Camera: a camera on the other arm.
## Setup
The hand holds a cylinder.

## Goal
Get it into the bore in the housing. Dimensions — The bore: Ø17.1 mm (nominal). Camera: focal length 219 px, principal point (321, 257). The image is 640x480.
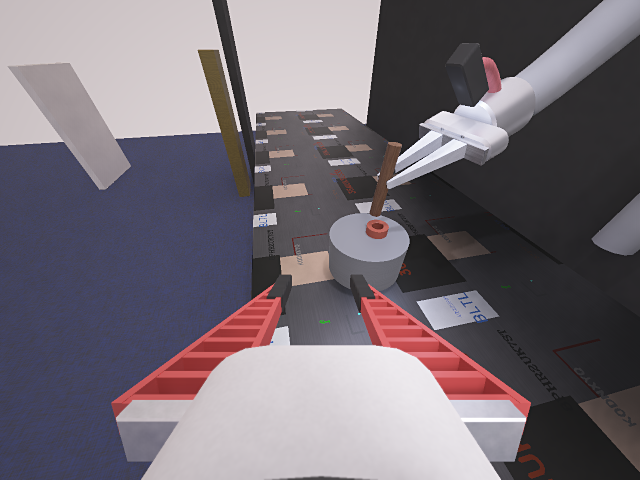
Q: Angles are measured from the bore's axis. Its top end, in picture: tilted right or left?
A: right

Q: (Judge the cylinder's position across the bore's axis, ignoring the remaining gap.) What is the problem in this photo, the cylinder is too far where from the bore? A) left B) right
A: A

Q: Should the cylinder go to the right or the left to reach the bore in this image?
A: The right

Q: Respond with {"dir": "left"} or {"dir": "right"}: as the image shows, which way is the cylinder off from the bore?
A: {"dir": "left"}

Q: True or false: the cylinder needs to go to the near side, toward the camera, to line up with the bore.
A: True

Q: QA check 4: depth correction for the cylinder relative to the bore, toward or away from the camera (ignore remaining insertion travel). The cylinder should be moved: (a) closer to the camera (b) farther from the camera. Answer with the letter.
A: a

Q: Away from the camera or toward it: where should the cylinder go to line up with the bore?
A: Toward it
